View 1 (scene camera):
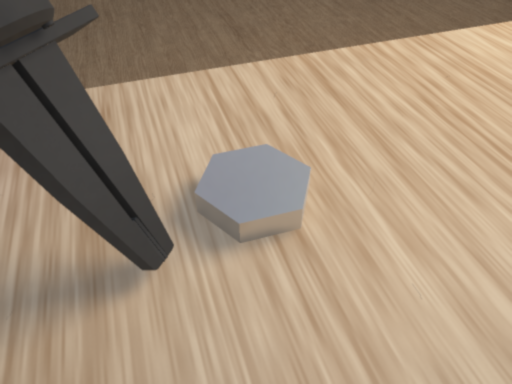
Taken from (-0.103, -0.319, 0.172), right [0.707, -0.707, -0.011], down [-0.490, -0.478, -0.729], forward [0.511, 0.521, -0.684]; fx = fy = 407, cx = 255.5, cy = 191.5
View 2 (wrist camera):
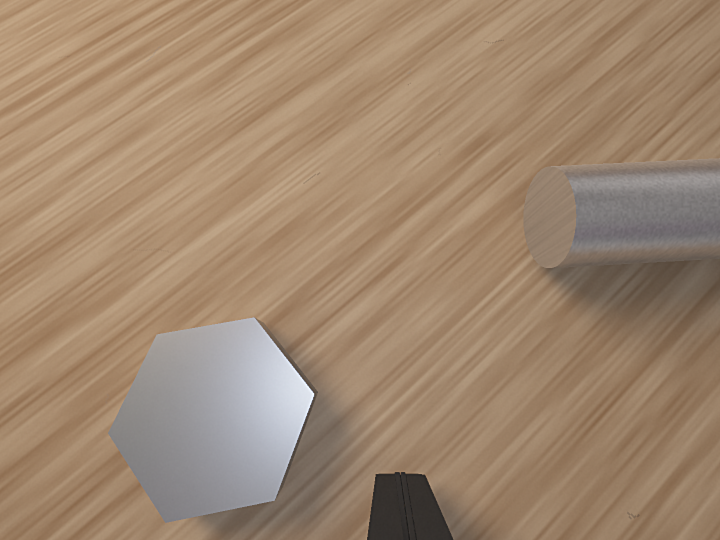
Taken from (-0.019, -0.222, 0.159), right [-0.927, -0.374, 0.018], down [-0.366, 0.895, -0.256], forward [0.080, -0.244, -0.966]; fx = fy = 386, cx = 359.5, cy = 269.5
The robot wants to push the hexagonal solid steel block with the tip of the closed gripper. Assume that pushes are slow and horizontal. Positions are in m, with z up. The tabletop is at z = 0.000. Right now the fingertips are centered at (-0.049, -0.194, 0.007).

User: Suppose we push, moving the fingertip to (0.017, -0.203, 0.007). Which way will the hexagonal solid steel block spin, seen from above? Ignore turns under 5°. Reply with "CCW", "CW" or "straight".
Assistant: CCW
